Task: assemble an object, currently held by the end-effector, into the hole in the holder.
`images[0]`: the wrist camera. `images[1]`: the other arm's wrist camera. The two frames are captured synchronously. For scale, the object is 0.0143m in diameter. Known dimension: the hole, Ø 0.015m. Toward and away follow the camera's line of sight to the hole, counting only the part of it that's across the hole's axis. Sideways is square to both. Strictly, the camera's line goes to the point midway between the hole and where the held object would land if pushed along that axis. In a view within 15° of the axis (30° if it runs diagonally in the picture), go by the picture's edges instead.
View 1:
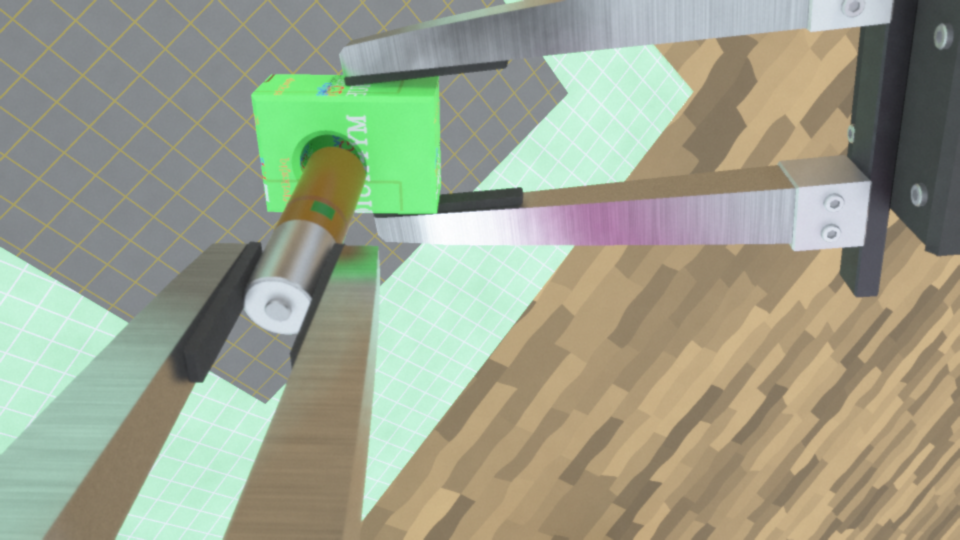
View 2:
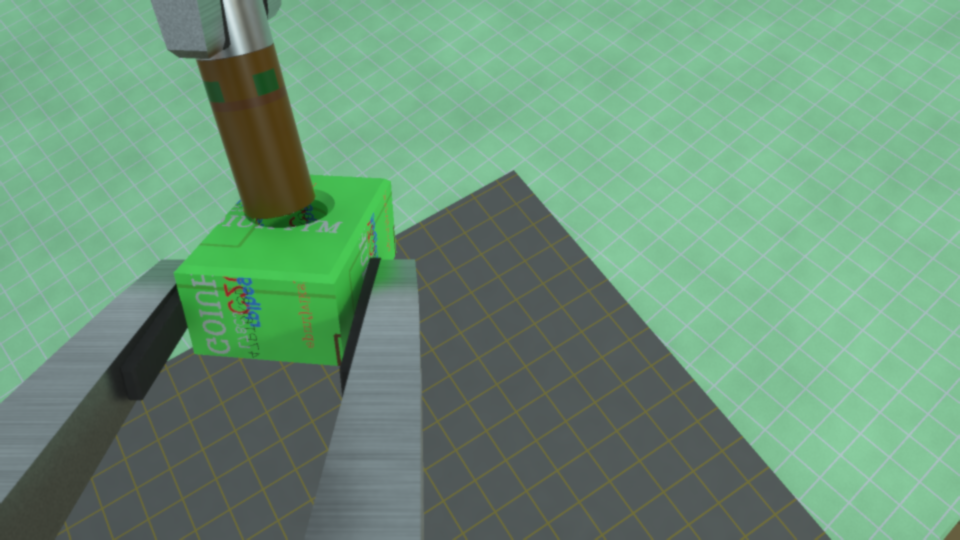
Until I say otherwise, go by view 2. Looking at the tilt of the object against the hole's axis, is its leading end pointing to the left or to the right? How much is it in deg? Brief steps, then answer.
Leading end at [280, 205]
30 mm back along its center line: [236, 55]
If it were straight, that would be at [256, 56]
The difference has a component of 20.2 px to the left
At about 5.68 px/mm, that's 20.2 / 5.68 = 3.6 mm
Its tail end leans asin(3.6 / 30) = 7° that way, so its leading end points to the right
=> 7° right
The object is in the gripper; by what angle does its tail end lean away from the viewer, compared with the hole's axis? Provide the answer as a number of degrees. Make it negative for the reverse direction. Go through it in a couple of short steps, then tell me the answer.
If it were straight, the object would be seen about 64° from end-on
It's seen about 71° from end-on
Its tail end leans 71 - 64 = 7° away from the viewer, so its leading end points toward the viewer
=> 7
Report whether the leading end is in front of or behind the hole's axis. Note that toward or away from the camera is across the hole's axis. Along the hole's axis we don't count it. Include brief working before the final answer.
View 2: leading end at [280, 205], hole at [289, 206]
View 1: leading end at [336, 172], hole at [329, 166]
Let g be the gap along the axis, d the offset away from view 2's camera, and s the offset to the right in view 2
s ≈ -1.7 mm
In view 2 it looks 0.5 mm out along the axis: 0.9 g + 0.44 d = 0.5
In view 1 it looks 2.2 mm across the axis (right is positive): -0.59 d - 0.8 s = 2.2
Solving: g = 1.3 mm, d = -1.4 mm
=> In front
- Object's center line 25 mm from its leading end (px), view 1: [311, 232]
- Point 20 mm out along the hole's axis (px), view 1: [312, 200]
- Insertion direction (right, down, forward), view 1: [0.02, -0.49, 0.87]
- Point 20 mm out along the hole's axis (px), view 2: [275, 112]
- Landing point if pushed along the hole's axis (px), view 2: [281, 210]
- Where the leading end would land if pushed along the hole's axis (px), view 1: [337, 170]
